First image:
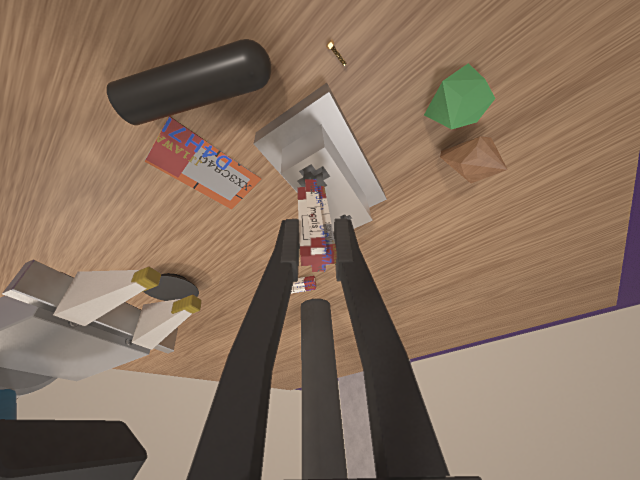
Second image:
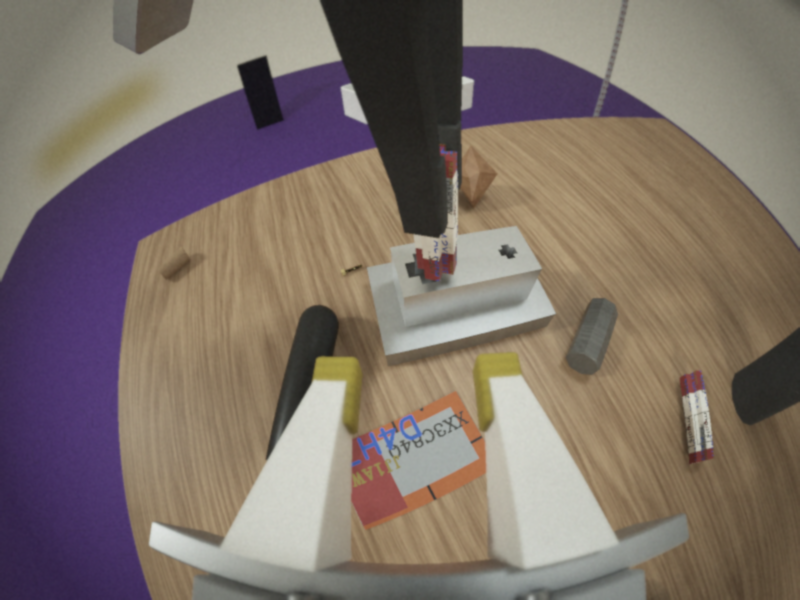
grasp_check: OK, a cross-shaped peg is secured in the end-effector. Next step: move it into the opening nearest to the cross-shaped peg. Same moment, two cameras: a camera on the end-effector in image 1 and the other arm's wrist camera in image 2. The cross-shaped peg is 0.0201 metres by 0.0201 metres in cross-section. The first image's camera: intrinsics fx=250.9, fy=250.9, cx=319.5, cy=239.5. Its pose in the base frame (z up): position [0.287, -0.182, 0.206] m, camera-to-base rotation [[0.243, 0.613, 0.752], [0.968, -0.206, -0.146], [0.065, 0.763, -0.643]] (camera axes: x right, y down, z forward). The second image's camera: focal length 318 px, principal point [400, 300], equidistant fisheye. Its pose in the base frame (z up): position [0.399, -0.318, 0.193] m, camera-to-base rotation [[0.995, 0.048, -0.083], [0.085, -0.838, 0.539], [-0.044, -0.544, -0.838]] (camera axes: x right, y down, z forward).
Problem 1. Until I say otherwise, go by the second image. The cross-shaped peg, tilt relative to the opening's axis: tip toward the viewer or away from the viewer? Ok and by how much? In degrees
Toward, 2.5°
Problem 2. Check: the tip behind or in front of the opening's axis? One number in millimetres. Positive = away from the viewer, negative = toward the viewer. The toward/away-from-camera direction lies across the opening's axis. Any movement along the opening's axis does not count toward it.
-3.8
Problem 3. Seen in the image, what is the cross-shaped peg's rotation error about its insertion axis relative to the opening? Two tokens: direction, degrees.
clockwise 31.8
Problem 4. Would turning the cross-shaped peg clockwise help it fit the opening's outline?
No.
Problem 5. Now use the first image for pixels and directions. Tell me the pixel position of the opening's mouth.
[313, 178]
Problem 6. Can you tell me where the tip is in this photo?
[311, 191]
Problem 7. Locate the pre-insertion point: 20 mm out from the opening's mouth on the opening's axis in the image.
[315, 196]
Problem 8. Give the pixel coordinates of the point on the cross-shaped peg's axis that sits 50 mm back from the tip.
[316, 237]
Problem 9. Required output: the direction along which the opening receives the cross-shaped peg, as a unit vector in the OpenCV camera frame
[-0.07, -0.76, 0.64]
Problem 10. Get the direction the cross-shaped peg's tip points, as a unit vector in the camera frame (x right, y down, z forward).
[-0.09, -0.70, 0.71]
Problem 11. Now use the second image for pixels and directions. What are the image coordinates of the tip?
[437, 266]
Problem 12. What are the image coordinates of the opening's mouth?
[426, 266]
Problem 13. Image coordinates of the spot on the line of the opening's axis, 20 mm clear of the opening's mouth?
[427, 242]
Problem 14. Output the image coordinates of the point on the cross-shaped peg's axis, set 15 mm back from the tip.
[436, 246]
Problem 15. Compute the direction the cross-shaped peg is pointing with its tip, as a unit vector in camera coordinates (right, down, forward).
[0.12, 0.58, 0.80]
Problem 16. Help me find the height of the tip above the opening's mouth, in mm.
5.9 mm
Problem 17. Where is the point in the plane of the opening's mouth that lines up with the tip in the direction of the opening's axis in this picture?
[436, 272]
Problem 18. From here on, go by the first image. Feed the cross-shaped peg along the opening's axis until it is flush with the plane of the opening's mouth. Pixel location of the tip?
[310, 186]
